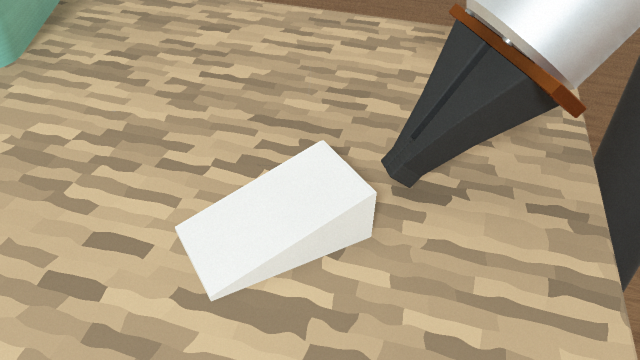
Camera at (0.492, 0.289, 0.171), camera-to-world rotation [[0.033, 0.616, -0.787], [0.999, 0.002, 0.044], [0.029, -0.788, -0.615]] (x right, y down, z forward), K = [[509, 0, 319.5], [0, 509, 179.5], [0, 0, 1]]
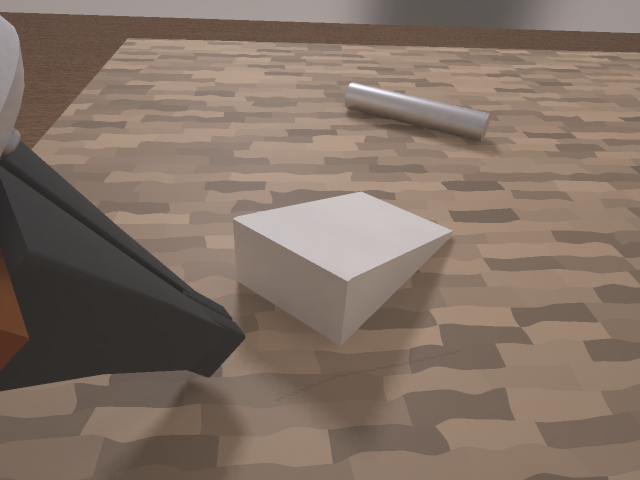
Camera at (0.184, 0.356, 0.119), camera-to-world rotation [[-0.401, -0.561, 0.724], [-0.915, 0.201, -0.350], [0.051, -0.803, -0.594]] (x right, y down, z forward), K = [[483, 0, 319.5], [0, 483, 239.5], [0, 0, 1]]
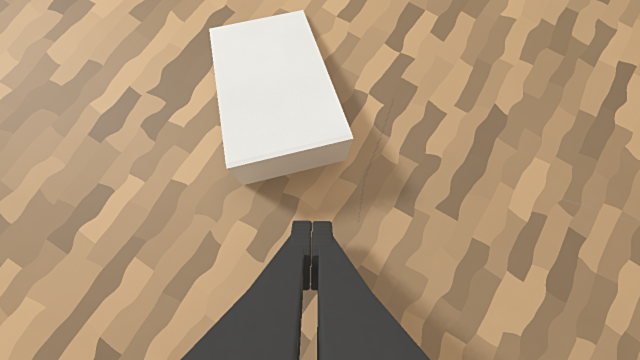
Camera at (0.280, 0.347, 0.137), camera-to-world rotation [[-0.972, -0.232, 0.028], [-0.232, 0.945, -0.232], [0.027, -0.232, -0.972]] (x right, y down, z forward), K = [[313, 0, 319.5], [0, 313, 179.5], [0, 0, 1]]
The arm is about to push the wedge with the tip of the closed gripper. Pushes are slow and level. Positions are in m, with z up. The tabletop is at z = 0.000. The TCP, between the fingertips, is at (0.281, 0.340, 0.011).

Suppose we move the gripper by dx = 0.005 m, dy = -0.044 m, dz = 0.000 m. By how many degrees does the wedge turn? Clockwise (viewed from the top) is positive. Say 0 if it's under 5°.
-14

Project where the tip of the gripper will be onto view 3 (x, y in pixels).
(324, 134)

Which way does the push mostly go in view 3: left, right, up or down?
up

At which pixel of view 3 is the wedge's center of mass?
(278, 104)

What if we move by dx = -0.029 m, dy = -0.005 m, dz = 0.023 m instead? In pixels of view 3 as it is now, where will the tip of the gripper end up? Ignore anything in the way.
(400, 238)

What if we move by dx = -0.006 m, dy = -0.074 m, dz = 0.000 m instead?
(363, 79)

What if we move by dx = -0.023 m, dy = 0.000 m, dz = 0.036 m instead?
(390, 249)

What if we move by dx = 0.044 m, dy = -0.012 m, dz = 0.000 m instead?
(214, 184)
